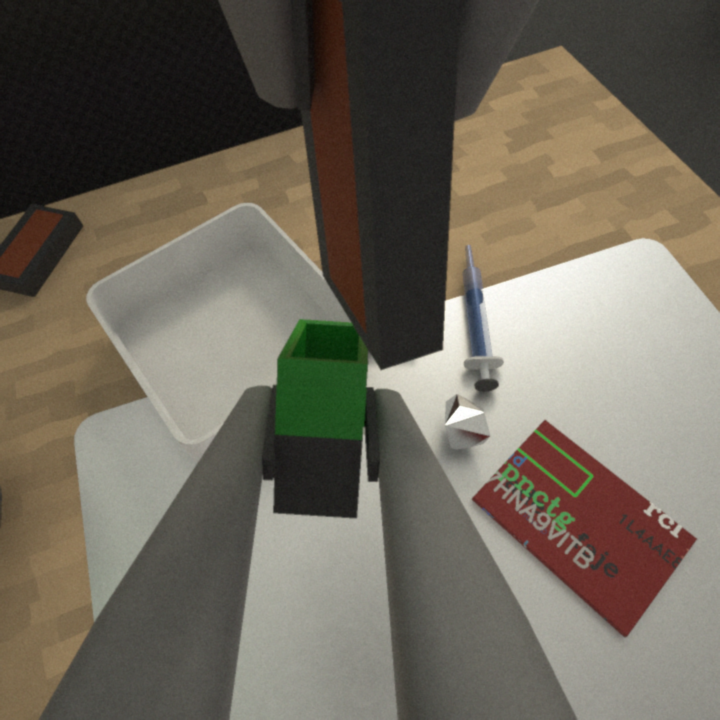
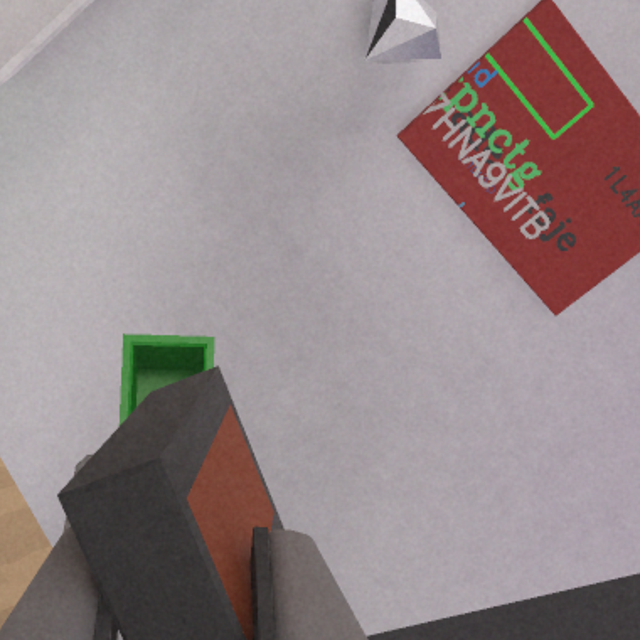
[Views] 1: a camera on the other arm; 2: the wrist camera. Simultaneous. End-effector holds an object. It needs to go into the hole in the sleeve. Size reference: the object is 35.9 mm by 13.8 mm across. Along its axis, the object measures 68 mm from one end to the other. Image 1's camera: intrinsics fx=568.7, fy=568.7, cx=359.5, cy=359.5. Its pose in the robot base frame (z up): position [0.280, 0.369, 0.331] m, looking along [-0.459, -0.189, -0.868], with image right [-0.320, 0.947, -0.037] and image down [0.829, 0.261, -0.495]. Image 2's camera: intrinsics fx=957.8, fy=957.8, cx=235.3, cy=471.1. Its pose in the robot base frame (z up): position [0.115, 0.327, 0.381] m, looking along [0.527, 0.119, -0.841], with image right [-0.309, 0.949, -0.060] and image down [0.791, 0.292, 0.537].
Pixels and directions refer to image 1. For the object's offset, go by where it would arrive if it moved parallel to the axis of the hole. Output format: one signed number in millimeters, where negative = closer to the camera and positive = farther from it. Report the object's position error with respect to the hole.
-8.6
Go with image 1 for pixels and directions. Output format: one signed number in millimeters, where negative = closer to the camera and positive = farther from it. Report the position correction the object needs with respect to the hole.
8.6
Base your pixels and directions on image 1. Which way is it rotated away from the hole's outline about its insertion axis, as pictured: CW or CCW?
CCW
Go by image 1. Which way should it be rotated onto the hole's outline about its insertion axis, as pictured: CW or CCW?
CW
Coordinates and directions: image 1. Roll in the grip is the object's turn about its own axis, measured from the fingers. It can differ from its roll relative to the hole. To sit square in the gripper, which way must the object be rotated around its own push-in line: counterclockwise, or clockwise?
It must be rotated clockwise, by 24 degrees.
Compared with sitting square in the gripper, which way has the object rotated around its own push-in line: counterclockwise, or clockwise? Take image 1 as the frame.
It has rotated counterclockwise, by 24 degrees.
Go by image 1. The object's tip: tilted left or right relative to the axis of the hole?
Right
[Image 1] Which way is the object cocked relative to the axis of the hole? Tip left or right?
Right
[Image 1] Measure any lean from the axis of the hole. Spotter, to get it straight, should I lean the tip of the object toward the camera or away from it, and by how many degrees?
Toward the camera, 28°
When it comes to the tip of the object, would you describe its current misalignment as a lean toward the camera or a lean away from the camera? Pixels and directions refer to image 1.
Away
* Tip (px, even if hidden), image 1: (378, 313)
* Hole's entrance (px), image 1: (328, 338)
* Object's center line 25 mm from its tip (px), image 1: (372, 212)
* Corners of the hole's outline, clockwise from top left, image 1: (306, 321), (359, 324), (358, 360), (289, 356)
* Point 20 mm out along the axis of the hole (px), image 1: (333, 254)
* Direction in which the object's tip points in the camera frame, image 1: [0.06, 0.72, 0.69]
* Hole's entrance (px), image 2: (165, 431)
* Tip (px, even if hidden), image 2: (220, 464)
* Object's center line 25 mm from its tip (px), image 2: (205, 503)
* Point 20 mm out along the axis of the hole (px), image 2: (162, 403)
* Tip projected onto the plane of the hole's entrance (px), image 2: (219, 473)
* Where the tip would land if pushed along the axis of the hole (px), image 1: (375, 350)
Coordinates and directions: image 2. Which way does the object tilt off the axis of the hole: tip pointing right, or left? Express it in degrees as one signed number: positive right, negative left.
+7
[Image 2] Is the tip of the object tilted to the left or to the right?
The tip is tilted to the right.
